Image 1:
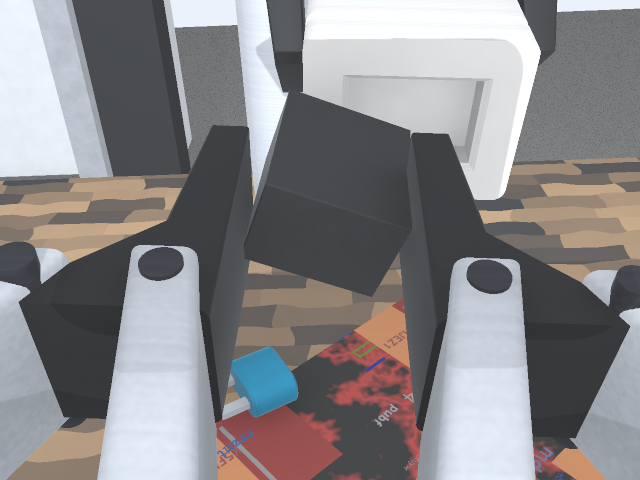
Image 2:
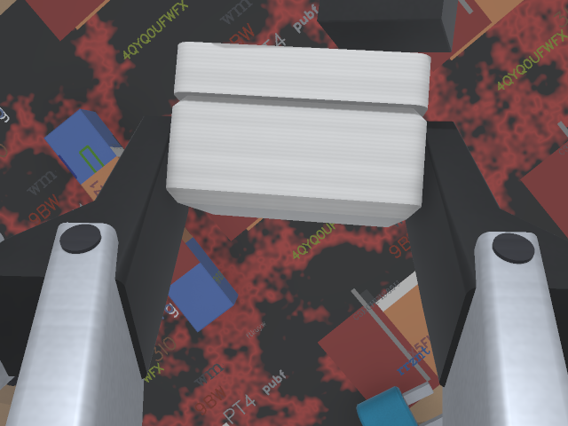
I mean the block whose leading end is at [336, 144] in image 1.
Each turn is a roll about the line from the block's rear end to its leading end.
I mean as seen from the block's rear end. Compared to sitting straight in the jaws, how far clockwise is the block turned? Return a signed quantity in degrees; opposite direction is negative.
17
